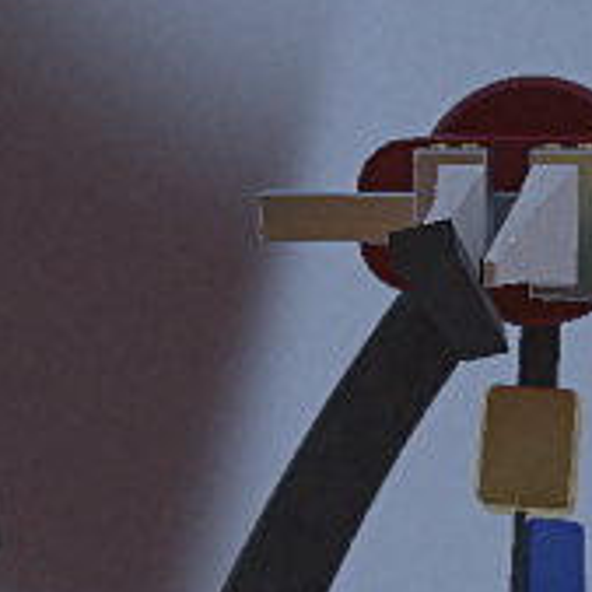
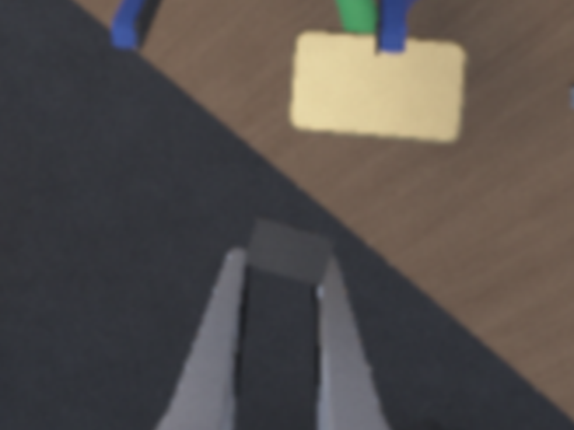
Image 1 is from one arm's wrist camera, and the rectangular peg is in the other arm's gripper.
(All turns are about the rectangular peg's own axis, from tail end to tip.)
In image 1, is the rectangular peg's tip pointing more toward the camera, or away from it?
toward
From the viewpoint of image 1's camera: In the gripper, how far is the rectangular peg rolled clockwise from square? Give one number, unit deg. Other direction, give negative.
-14
